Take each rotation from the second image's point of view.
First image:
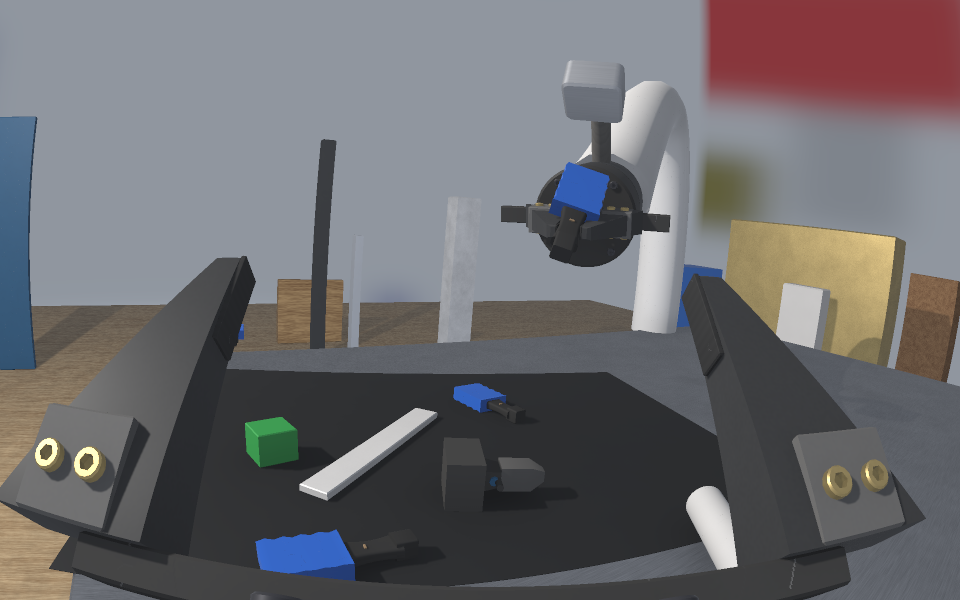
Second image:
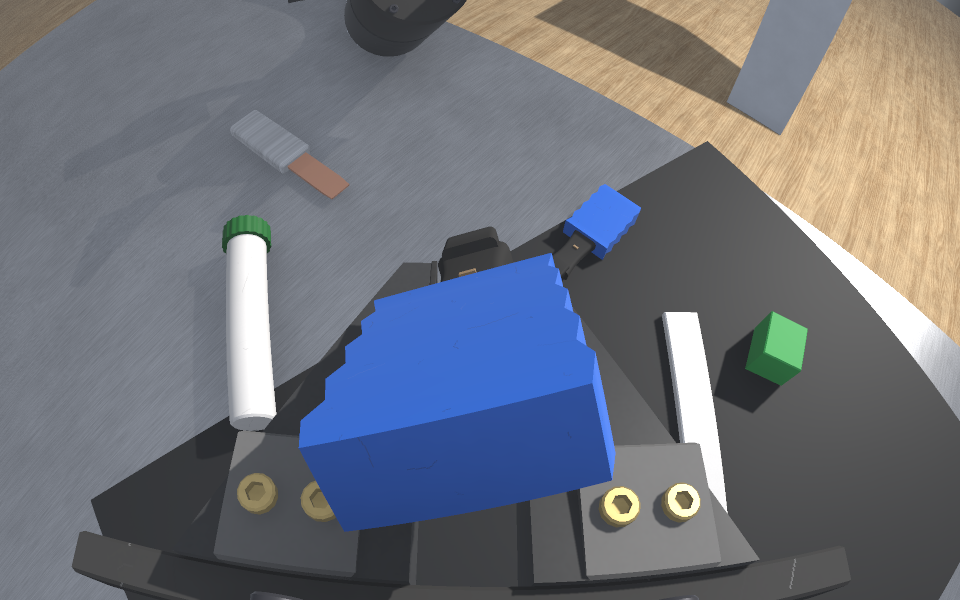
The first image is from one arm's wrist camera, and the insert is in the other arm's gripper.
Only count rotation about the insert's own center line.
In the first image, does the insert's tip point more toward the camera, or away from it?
Toward
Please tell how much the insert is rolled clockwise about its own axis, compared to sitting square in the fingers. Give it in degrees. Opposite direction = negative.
-18.8
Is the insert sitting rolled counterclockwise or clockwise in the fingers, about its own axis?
Counterclockwise
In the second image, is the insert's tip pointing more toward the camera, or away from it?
Away
